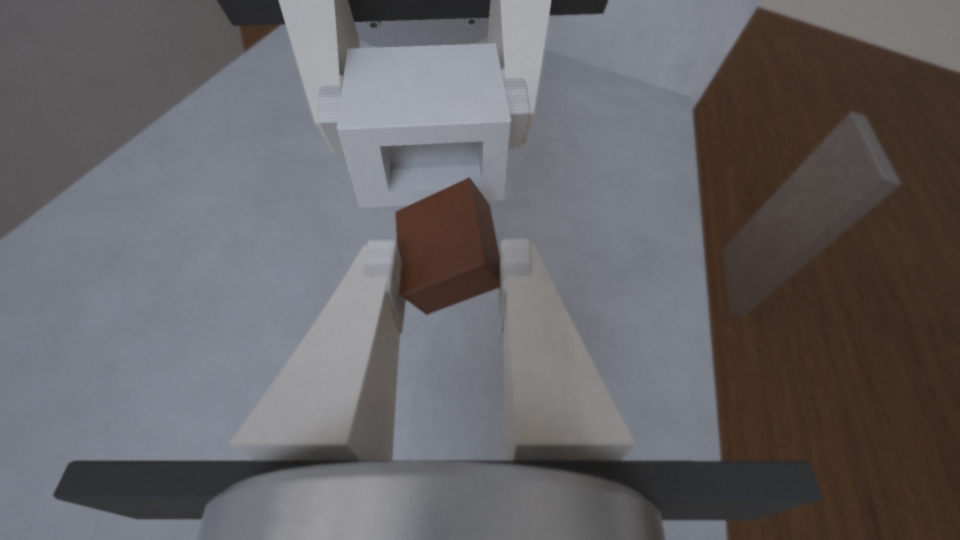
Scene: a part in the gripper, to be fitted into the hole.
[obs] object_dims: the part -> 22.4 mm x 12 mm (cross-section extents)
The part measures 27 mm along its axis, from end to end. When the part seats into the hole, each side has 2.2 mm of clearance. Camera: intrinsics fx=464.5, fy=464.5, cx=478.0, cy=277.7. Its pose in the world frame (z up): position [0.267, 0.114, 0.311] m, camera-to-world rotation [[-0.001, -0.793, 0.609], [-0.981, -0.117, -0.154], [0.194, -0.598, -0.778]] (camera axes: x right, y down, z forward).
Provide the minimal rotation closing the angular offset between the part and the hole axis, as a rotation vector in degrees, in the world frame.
[0, 0, -3]
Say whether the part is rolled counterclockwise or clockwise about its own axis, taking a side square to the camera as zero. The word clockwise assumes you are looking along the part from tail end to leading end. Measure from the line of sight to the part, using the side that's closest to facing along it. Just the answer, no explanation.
counterclockwise
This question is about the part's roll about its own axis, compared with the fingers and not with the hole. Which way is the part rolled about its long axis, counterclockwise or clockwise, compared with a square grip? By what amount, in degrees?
26° counterclockwise
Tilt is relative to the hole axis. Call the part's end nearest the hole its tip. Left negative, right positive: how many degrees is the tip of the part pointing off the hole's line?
-3°
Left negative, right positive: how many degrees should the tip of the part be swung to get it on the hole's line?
3°
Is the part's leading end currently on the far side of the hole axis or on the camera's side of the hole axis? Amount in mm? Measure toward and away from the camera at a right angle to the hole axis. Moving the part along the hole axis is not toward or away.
4.9 mm to the far side
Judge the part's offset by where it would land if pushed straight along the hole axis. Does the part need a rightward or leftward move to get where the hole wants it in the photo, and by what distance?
Leftward, 1.9 mm
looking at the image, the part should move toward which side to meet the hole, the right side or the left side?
the left side
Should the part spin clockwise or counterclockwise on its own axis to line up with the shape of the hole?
clockwise
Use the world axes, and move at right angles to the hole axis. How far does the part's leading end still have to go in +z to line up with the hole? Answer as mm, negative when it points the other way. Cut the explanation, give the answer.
4.5
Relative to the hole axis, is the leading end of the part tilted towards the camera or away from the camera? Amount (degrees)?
0°
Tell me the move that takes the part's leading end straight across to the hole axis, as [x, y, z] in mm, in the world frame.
[-0.4, 2.6, 4.5]
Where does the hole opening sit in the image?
[433, 167]
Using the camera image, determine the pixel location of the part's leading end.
[442, 206]
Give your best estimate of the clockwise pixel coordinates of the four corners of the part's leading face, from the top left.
[398, 210], [468, 177], [486, 202], [420, 231]
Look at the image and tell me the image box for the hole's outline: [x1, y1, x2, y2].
[379, 141, 483, 192]
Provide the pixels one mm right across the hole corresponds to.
3.7
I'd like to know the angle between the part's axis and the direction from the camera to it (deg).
47
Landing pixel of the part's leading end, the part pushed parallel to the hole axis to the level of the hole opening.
[441, 180]
